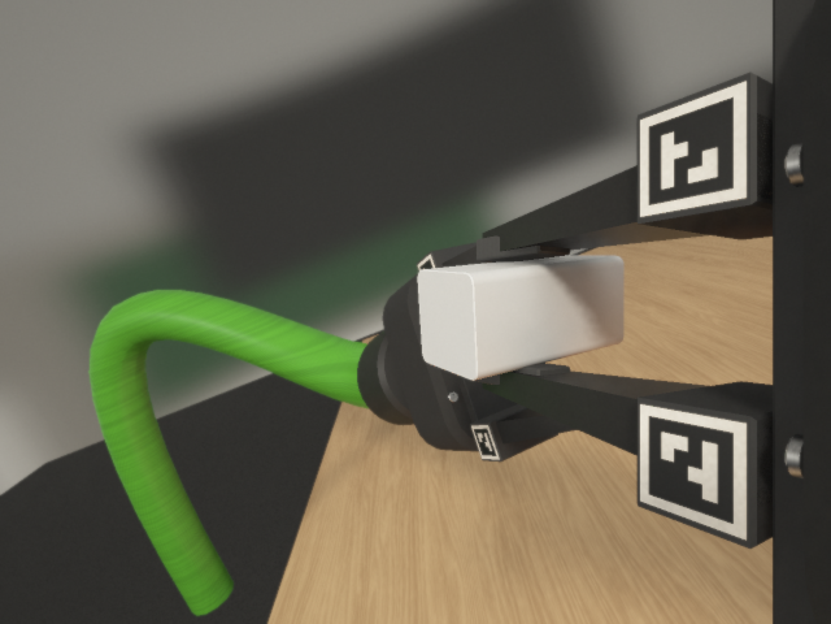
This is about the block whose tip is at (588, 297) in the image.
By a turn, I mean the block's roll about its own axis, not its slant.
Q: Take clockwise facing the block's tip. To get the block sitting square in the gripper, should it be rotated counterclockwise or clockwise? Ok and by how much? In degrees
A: Clockwise, 6°
